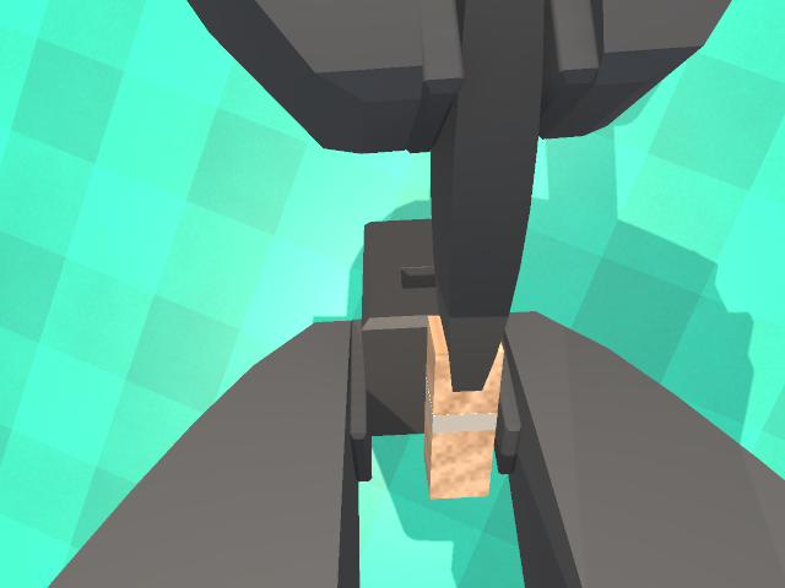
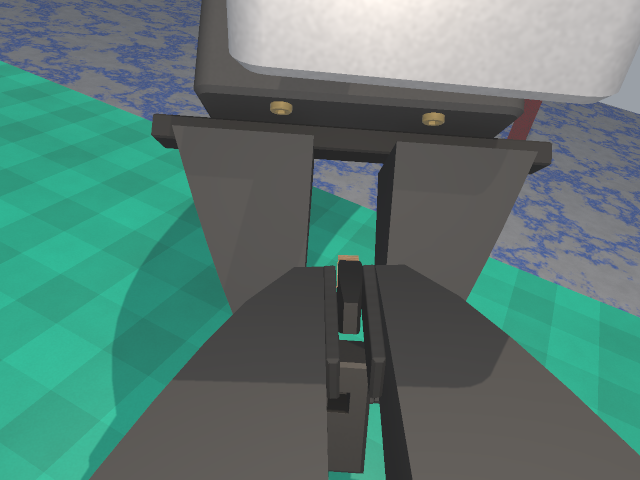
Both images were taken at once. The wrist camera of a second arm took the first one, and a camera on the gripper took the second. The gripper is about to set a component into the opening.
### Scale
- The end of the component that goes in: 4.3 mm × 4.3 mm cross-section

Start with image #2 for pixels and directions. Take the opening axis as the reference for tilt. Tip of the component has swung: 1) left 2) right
2

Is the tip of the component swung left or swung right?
It's swung right.

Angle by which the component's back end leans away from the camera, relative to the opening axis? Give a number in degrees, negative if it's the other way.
-1

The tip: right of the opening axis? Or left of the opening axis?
Right

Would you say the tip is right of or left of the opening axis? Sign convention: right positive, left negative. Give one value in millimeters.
5.8

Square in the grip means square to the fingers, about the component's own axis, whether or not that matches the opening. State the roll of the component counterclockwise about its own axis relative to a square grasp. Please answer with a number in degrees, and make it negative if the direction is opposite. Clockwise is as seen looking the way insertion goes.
-3

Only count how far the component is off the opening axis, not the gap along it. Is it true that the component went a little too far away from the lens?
No

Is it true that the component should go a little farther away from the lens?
Yes
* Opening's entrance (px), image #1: (422, 276)
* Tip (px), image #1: (454, 476)
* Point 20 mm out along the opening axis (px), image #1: (418, 104)
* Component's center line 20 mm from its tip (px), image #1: (471, 236)
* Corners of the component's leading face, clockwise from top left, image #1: (423, 457), (477, 454), (488, 497), (429, 500)
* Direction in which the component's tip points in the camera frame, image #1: [0.00, 0.86, 0.51]
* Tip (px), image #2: (347, 264)
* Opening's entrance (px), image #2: (338, 402)
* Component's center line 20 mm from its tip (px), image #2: (348, 285)
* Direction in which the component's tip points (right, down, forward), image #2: [0.04, -0.13, 0.99]
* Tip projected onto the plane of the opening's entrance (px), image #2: (347, 264)
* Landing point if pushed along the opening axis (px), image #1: (454, 480)

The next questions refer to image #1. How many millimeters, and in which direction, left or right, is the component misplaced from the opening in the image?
2.8 mm, right

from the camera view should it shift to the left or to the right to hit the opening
to the left
